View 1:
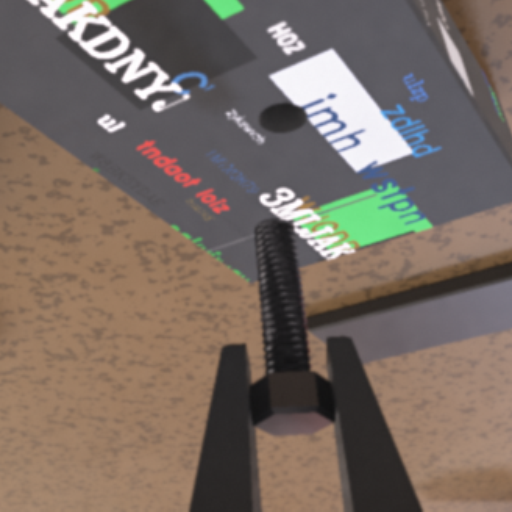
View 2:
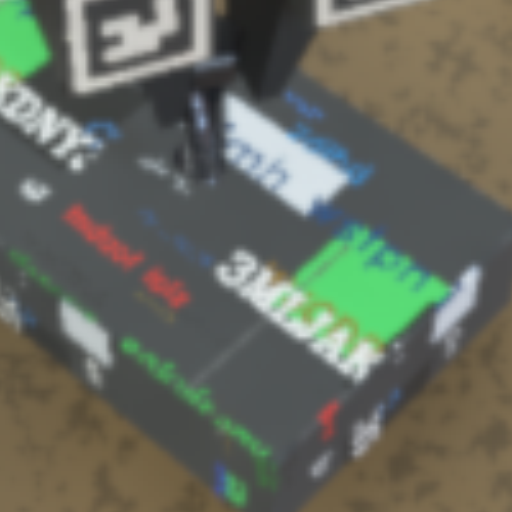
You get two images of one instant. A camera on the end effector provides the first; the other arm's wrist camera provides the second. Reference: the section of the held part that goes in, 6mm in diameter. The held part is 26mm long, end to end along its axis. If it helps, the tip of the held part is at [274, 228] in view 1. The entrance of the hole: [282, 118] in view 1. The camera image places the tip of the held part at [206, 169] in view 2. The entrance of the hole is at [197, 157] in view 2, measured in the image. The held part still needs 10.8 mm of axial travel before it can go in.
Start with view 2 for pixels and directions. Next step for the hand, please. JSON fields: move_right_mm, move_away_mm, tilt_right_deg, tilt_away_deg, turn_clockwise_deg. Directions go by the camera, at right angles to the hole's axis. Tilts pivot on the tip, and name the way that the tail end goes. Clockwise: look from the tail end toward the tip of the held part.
{"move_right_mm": -1.1, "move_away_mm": 11.2, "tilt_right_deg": 0, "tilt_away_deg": 0, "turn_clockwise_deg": 0}
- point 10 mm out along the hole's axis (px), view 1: [290, 179]
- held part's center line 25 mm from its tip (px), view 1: [293, 415]
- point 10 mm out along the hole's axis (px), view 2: [197, 111]
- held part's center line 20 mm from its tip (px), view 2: [204, 69]
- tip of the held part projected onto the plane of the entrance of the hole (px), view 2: [206, 218]
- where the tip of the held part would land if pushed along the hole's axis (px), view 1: [268, 163]
